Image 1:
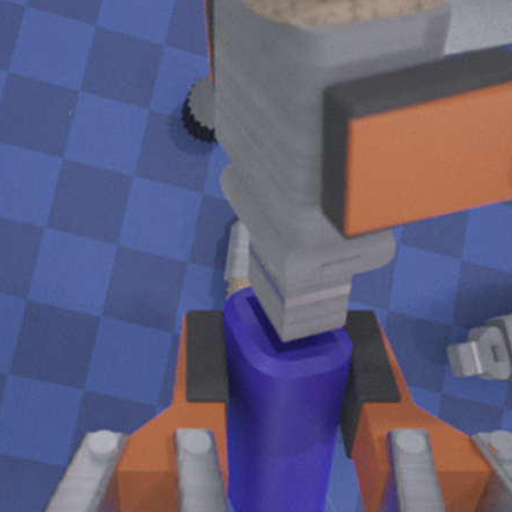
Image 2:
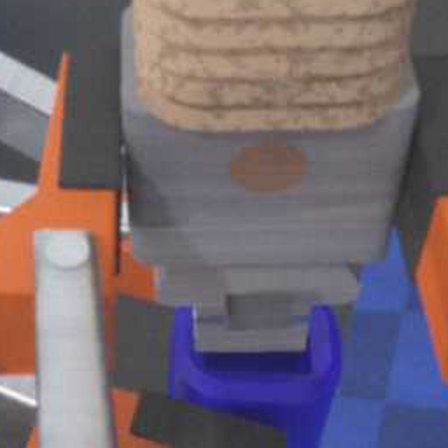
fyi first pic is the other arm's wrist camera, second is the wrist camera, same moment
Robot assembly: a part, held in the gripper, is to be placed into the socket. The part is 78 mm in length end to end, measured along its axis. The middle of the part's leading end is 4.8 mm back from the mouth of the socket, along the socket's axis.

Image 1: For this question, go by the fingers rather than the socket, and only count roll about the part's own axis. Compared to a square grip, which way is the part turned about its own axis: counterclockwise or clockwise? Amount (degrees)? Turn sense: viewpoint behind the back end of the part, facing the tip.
0°
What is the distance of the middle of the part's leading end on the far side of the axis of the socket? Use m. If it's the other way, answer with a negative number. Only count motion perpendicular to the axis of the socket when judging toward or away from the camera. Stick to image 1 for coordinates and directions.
-0.0018
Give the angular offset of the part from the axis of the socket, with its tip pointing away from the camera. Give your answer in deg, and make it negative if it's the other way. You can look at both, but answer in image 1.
4
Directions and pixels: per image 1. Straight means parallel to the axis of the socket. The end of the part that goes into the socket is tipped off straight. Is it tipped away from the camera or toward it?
away
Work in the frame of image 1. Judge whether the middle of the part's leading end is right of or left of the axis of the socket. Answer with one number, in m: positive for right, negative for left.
0.0006
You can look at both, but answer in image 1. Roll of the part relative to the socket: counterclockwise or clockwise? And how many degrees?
counterclockwise, 1°
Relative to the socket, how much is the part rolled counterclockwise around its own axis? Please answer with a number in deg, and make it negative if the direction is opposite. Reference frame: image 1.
1
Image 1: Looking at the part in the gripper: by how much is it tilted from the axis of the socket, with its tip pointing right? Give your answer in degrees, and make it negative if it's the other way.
1
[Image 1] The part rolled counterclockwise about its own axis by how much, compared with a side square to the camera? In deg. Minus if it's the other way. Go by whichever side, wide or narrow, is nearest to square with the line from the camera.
27
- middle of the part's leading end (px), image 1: (294, 304)
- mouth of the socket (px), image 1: (289, 318)
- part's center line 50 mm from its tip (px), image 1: (315, 36)
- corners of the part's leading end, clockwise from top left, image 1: (250, 284), (304, 271), (341, 326), (283, 341)
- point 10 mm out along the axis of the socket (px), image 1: (293, 275)
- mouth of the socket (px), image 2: (256, 336)
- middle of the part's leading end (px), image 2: (246, 319)
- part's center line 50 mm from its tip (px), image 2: (261, 97)
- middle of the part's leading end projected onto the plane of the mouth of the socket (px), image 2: (244, 334)
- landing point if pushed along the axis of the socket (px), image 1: (292, 325)
